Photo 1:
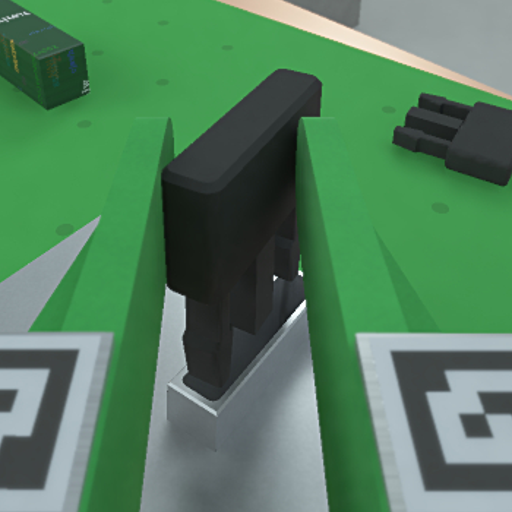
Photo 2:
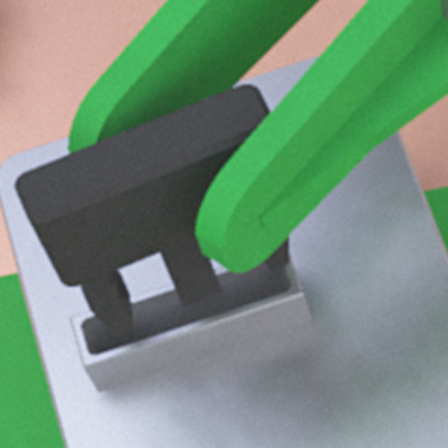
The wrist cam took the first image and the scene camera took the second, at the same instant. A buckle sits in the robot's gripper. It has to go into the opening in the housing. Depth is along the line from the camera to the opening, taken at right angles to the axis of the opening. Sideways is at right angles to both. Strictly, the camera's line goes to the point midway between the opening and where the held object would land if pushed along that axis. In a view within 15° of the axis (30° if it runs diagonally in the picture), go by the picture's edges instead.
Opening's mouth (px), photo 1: [254, 328]
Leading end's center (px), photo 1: [247, 318]
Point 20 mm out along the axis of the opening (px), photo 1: [261, 242]
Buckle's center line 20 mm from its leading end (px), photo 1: [249, 228]
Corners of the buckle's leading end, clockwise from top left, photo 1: [269, 260], [299, 271], [221, 389], [186, 373]
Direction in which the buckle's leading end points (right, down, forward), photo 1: [0.00, 0.89, 0.45]
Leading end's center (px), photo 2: [196, 285]
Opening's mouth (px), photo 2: [186, 305]
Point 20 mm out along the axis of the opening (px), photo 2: [156, 243]
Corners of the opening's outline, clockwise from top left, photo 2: [78, 320], [281, 253], [293, 289], [89, 358]
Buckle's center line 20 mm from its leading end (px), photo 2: [172, 222]
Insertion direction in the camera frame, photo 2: [0.06, 0.43, 0.90]
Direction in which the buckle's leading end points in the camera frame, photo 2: [0.02, 0.41, 0.91]
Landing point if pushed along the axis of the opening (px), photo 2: [202, 299]
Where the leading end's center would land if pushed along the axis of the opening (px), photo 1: [246, 338]

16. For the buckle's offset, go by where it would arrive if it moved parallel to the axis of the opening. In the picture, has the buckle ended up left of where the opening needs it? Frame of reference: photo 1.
Yes

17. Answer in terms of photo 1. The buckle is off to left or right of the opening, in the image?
Left

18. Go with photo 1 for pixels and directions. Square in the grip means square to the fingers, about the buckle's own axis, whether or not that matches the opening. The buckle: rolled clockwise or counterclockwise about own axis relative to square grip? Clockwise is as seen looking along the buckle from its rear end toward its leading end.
Clockwise

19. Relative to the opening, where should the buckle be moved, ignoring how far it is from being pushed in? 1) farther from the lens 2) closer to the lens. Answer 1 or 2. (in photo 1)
1

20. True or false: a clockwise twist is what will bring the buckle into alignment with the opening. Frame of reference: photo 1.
True

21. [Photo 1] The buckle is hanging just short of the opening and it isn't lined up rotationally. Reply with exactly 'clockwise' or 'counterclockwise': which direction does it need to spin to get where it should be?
clockwise

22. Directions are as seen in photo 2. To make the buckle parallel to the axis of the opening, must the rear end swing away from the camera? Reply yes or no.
Yes

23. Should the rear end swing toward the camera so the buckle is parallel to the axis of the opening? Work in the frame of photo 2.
No
